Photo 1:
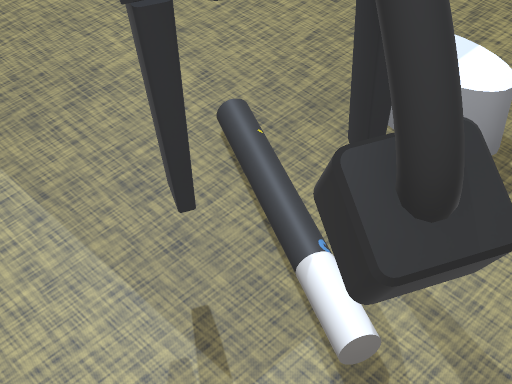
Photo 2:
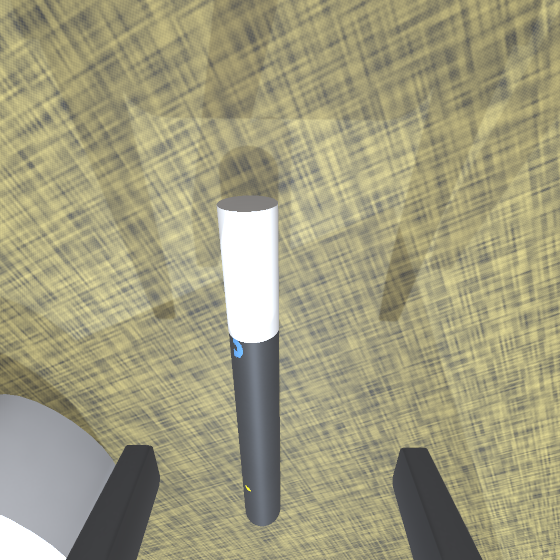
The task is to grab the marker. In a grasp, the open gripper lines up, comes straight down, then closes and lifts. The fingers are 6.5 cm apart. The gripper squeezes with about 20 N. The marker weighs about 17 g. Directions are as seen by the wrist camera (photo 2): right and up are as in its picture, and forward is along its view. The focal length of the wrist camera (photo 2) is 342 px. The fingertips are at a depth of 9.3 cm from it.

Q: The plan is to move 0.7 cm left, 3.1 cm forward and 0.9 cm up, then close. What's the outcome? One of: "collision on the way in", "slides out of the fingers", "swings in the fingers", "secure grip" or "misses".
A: secure grip

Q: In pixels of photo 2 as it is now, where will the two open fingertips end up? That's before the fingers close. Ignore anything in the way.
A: [169, 391] and [348, 393]

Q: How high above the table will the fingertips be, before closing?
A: 0.7 cm

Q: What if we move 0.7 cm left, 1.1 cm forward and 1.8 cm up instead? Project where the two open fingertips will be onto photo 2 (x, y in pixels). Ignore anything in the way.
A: [145, 385] and [360, 387]
